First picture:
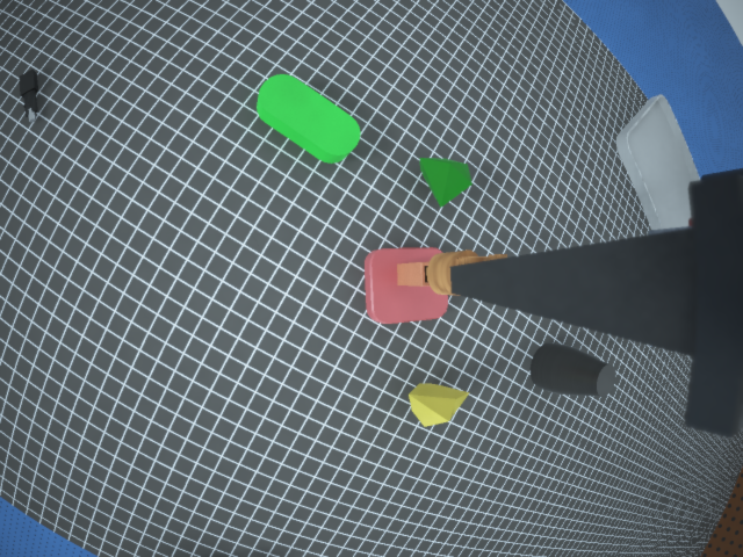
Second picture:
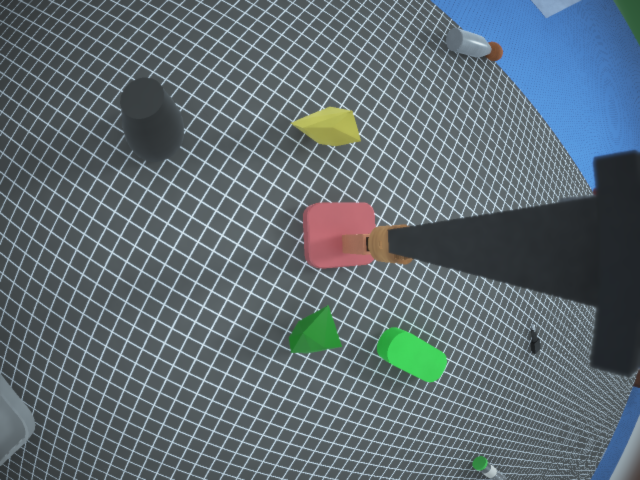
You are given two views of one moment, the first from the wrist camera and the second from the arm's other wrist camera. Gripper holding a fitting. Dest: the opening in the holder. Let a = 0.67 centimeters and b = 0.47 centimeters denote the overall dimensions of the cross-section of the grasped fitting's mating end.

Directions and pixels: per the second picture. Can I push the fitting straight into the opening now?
Yes. It's lined up and straight, so push it straight in.
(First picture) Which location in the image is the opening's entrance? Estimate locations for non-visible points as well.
(430, 273)
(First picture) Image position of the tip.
(430, 274)
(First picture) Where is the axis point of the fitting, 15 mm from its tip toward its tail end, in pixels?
(446, 273)
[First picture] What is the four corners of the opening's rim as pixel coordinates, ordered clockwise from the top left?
(424, 266), (435, 265), (435, 281), (425, 282)
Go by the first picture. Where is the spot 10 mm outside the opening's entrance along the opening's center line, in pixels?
(440, 273)
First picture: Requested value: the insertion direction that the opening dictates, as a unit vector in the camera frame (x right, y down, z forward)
[-0.33, 0.00, 0.94]
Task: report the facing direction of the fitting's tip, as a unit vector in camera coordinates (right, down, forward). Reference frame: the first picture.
[-0.33, 0.00, 0.94]
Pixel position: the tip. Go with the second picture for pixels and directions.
(371, 243)
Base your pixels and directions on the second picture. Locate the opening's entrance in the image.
(370, 244)
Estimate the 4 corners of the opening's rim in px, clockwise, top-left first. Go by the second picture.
(366, 237), (375, 236), (375, 250), (366, 251)
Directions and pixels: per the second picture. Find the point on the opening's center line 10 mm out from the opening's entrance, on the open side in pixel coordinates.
(379, 244)
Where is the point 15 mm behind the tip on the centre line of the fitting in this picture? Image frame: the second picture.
(385, 244)
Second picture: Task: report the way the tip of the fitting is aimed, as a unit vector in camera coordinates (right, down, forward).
[-0.33, 0.00, 0.94]
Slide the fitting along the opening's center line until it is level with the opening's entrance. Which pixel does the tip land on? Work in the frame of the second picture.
(370, 243)
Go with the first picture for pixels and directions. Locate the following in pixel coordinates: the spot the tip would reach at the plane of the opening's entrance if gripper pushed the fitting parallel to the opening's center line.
(430, 274)
